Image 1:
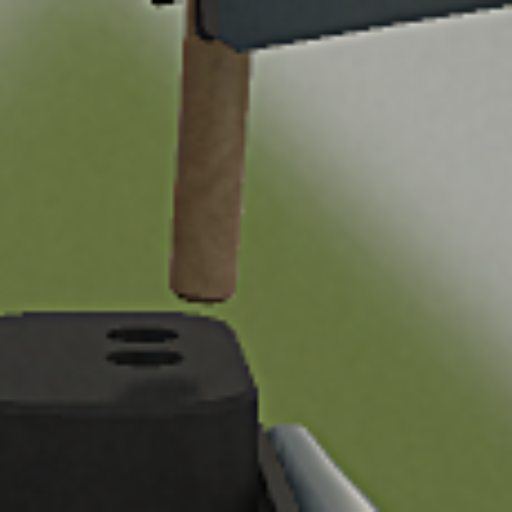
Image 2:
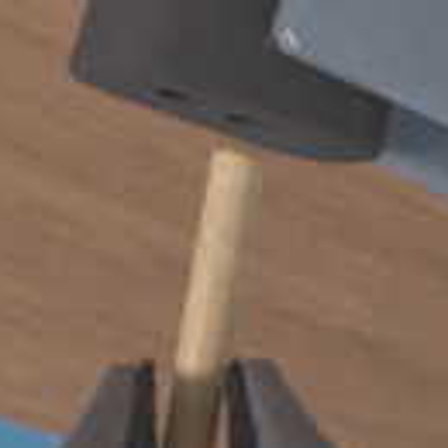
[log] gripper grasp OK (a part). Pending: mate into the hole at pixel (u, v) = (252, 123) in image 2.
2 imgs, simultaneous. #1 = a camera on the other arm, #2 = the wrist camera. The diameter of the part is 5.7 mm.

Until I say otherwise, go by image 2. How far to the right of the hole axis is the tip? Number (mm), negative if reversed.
-0.4

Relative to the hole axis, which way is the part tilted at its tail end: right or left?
Right

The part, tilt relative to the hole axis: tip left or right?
Left

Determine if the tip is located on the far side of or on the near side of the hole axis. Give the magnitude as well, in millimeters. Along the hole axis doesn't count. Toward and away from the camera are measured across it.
Near side, 5.5 mm

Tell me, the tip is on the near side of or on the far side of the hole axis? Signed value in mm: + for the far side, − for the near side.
-5.5
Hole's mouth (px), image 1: [144, 357]
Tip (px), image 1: [201, 297]
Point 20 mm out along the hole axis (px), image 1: [145, 114]
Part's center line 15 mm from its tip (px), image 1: [213, 120]
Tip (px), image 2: [240, 153]
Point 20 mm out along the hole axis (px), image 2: [206, 291]
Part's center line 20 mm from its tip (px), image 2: [208, 333]
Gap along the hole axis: 4.5 mm
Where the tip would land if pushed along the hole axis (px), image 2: [250, 115]
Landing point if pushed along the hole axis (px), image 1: [201, 350]

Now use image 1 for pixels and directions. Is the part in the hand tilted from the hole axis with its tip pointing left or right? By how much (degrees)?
Left, 3°

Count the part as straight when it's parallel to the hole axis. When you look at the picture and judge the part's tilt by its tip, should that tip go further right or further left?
The tip should go further right.
